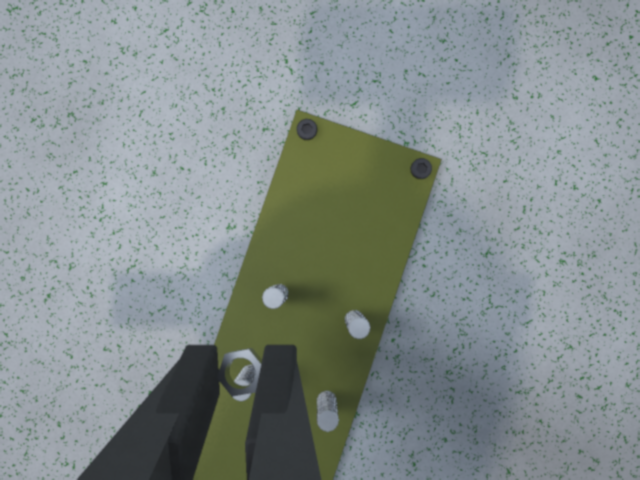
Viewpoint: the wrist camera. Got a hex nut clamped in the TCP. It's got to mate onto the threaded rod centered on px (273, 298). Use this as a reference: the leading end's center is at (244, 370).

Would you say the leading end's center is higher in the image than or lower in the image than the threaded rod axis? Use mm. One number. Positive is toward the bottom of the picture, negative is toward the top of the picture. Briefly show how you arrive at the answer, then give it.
Leading end at (244, 370), threaded rod at (273, 298)
Gap along the axis ≈ 21.7 mm
Pushed straight on, it lands at (255, 354)
Its miss has a component of 56.3 px toward the bottom of the picture
Scale that way ≈ 3.65 px/mm
Offset = 56.3 / 3.65 = 15.4 mm
So: 15.4

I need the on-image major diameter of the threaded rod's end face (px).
21

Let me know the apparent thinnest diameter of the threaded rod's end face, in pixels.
21

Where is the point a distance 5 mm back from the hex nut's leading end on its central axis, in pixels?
(240, 373)

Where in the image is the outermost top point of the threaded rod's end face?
(273, 287)

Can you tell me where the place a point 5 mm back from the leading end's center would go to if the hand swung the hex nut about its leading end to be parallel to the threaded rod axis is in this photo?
(241, 374)

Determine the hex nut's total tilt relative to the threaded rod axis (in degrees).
5
